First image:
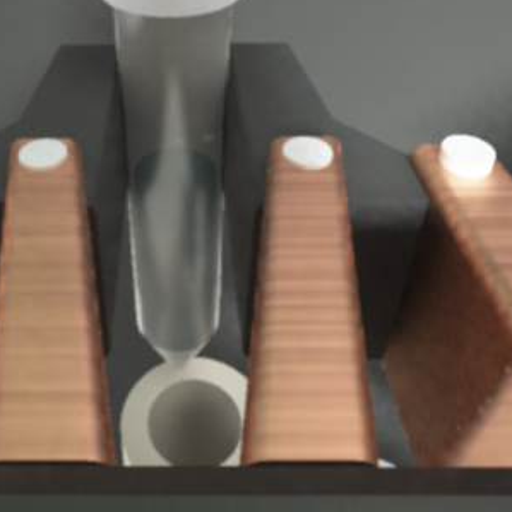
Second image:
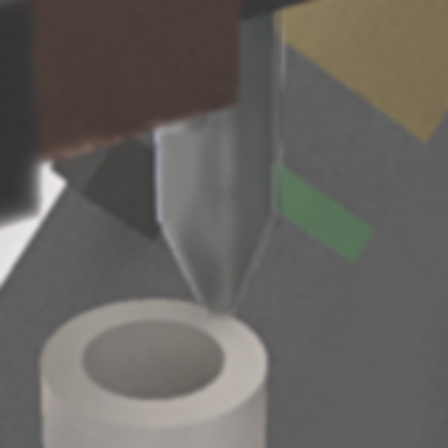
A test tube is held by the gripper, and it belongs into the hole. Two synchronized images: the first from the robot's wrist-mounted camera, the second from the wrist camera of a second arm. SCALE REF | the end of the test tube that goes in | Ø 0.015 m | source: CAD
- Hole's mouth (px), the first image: [194, 422]
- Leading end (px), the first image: [178, 360]
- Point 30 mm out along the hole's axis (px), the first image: [196, 311]
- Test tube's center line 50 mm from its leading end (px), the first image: [175, 158]
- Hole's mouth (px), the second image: [153, 357]
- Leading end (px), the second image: [219, 312]
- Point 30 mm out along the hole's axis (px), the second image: [150, 117]
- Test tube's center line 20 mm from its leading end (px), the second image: [218, 164]
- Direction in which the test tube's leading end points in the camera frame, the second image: [0.02, 0.96, 0.29]
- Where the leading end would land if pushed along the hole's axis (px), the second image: [219, 314]
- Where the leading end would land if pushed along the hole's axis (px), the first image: [178, 361]

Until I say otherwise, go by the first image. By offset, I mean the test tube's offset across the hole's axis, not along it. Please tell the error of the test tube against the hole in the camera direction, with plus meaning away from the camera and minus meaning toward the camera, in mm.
+12.3 mm

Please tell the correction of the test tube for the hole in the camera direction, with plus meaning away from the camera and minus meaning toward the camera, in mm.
-12.3 mm

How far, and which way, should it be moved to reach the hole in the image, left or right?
3.0 mm right
